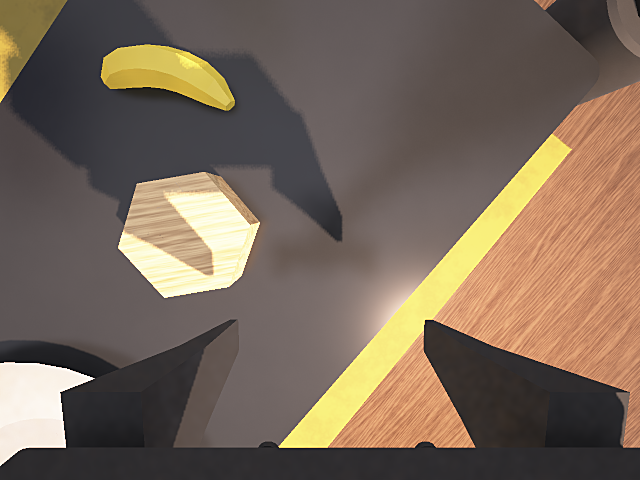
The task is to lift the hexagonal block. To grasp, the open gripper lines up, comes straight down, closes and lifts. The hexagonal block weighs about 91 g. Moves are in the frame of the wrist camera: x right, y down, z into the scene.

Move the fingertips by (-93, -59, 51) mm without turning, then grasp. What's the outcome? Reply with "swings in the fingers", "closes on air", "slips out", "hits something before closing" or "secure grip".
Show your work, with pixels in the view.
Open fingertips: (123, 224) and (260, 224)
Their height above the table: 18 mm
Way in: clear.
The fingers overlap it by 14 mm from their tips.
Width at the pads: 82 mm
Once gripped, the pads press on it about 10° from head-on.
Weight: about 91 g
Center of mass: (194, 234), 7 mm horizontally from the middle of where it's gripped
The pads can hold that.
Answer: secure grip

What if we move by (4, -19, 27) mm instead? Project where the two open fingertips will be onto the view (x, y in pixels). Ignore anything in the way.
(258, 287) and (414, 287)

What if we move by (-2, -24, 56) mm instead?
(257, 273) and (392, 274)
